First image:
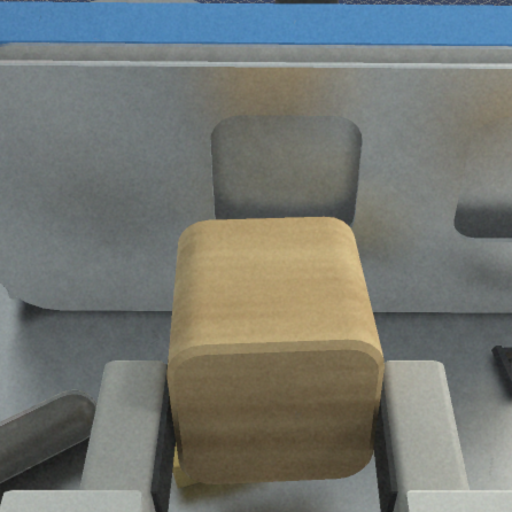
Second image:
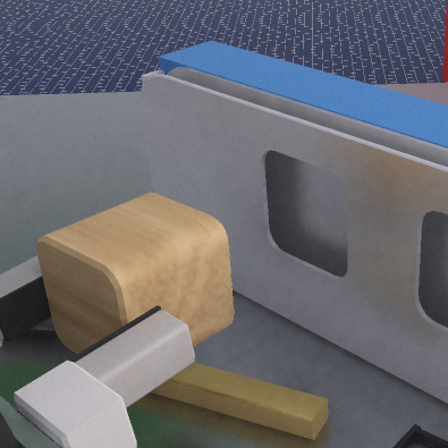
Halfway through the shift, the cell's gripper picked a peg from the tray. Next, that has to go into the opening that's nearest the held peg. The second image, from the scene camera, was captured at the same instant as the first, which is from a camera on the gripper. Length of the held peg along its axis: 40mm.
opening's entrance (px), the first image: (285, 182)
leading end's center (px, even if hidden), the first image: (266, 286)
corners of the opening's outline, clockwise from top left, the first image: (208, 114), (365, 116), (352, 241), (215, 240)
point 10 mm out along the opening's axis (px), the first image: (286, 203)
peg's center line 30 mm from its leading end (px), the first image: (273, 383)
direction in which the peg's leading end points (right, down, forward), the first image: [-0.05, -0.64, 0.77]
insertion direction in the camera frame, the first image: [0.00, -0.67, 0.74]
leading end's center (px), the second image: (190, 258)
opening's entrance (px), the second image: (303, 215)
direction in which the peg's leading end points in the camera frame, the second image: [0.64, -0.43, 0.64]
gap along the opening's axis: 45 mm
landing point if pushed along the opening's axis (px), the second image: (293, 207)
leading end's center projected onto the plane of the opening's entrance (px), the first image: (268, 177)
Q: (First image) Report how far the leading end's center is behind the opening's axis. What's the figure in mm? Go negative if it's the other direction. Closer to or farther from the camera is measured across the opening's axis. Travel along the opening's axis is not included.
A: -2
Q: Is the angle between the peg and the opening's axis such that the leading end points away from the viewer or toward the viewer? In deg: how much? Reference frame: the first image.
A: away, 2°
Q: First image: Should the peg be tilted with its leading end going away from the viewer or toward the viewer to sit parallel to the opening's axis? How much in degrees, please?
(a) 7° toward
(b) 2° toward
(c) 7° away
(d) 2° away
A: b
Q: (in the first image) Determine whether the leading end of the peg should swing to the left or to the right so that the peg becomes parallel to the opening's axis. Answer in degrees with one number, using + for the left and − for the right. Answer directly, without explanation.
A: -3
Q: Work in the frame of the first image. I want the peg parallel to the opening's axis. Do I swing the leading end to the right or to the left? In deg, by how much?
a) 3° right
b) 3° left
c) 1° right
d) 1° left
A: a
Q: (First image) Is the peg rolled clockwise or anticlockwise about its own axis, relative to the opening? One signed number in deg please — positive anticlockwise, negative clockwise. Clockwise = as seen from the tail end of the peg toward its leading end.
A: 0
